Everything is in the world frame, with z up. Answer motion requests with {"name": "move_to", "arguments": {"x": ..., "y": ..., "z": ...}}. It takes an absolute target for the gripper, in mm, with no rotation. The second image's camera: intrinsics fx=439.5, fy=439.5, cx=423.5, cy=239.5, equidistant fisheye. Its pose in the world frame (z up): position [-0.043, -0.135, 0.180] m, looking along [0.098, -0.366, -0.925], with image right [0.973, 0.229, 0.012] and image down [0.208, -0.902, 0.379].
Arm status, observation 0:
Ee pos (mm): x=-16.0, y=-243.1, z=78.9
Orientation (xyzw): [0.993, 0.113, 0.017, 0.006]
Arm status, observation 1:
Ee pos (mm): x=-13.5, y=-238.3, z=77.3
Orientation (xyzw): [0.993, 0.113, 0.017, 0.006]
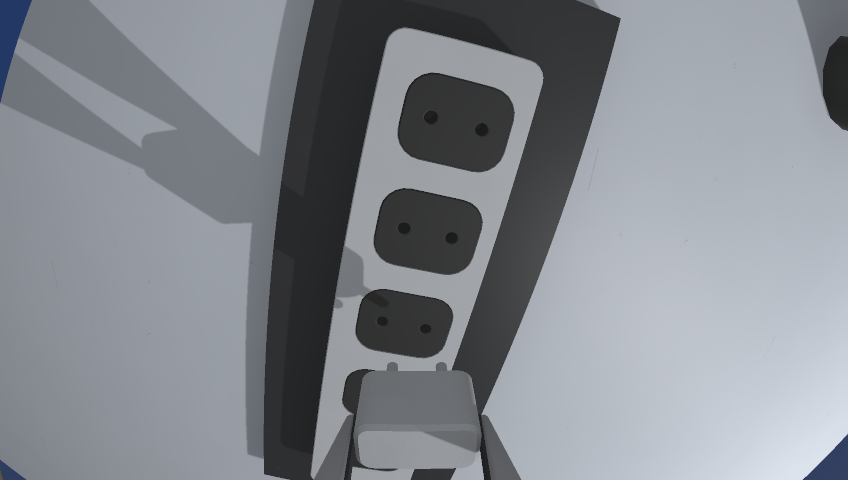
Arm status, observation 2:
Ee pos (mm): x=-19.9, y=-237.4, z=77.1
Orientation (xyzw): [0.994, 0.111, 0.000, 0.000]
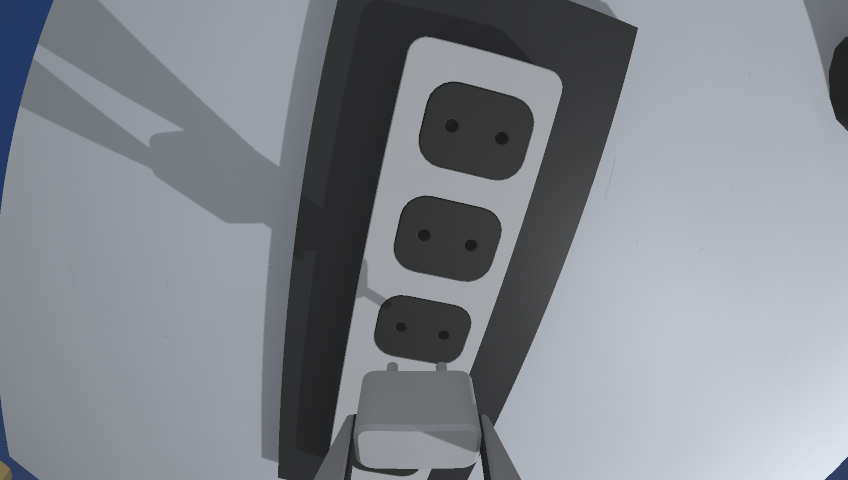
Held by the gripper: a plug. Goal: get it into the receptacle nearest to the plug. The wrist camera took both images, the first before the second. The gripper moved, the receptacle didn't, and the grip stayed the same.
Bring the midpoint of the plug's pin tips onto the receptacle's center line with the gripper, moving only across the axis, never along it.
{"name": "move_to", "arguments": {"x": -18.1, "y": -235.6, "z": 77.1}}

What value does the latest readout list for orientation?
[0.994, 0.111, 0.000, 0.000]

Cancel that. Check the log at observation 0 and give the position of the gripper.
x=-16.0, y=-243.1, z=78.9
